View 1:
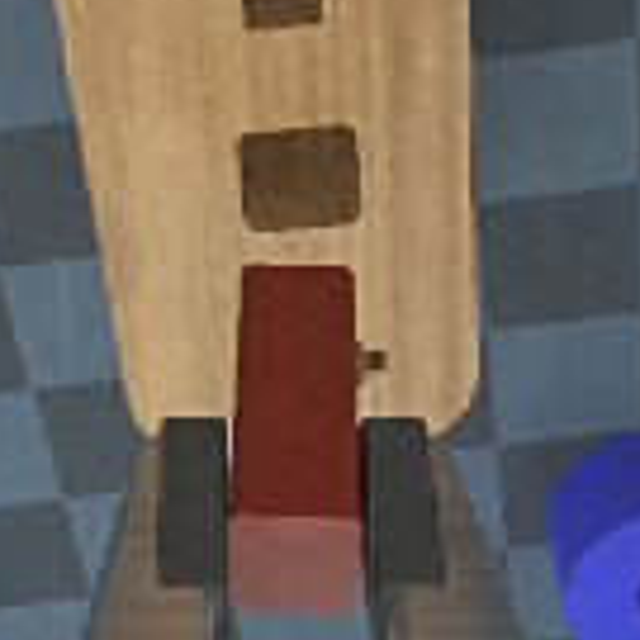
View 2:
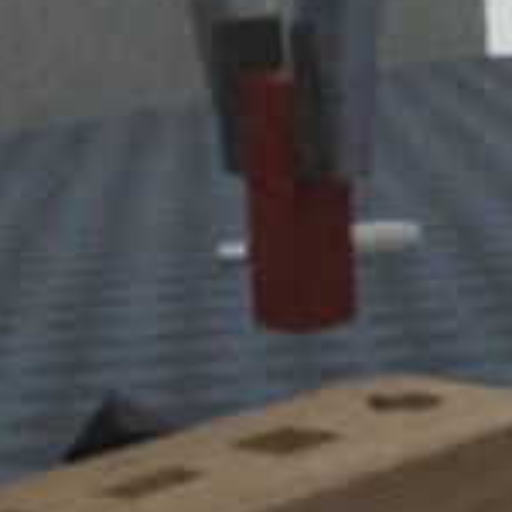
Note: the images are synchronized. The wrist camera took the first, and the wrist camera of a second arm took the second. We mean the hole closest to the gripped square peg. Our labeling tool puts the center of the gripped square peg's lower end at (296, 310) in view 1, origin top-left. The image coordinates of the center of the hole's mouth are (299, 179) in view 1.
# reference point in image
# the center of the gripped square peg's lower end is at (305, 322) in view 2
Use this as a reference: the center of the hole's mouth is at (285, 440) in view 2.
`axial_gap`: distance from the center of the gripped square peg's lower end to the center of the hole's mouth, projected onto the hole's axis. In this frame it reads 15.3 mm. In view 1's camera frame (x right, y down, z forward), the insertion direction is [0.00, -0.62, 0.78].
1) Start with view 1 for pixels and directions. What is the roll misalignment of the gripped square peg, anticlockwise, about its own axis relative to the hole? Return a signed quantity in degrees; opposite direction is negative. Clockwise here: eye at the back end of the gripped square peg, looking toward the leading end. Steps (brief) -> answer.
Across its leading end, its midline runs from (239, 308) to (352, 311)
Matched to the hole, that would run from (240, 313) to (352, 306)
So it's rolled about 6° clockwise
Answer: -6
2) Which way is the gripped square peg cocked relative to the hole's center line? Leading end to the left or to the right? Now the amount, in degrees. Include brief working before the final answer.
Leading end at (296, 310)
30 mm back along its center line: (293, 541)
If it were straight, that would be at (310, 539)
The difference has a component of 17.3 px to the left
At about 12.56 px/mm, that's 17.3 / 12.56 = 1.4 mm
Its back end leans asin(1.4 / 30) = 3° that way, so its leading end points to the right
Answer: right, 3 degrees
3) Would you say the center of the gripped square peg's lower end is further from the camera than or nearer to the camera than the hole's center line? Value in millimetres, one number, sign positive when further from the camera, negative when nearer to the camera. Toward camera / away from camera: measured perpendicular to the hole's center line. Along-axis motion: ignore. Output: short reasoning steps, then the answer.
View 1: leading end at (296, 310), hole at (299, 179)
View 2: leading end at (305, 322), hole at (285, 440)
Let g be the gap along the axis, d the offset away from view 1's camera, and s the offset to the right in view 1
s ≈ -1.2 mm
In view 1 it looks 11.9 mm out along the axis: 0.55 g + 0.83 d = 11.9
In view 2 it looks 15.3 mm out along the axis: 0.97 g + 0.16 d + 0.18 s = 15.3
Solving: g = 15.3 mm, d = 4.2 mm
Answer: +4.2
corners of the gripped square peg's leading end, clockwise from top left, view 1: (240, 263), (355, 266), (349, 355), (239, 352)
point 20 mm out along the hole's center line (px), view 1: (308, 304)
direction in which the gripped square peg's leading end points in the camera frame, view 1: [0.05, -0.63, 0.78]
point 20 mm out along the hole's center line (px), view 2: (273, 292)
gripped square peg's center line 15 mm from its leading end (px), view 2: (300, 210)
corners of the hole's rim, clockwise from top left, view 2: (222, 445), (286, 425), (348, 435), (284, 456)
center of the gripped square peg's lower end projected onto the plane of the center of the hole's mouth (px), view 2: (314, 434)
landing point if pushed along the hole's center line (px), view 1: (289, 215)
